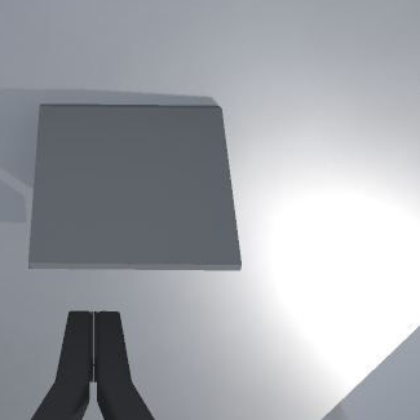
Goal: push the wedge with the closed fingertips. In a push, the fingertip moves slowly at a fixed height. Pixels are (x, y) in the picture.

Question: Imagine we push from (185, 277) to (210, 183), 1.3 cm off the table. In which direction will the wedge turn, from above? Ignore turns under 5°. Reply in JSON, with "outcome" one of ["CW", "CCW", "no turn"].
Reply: {"outcome": "CCW"}
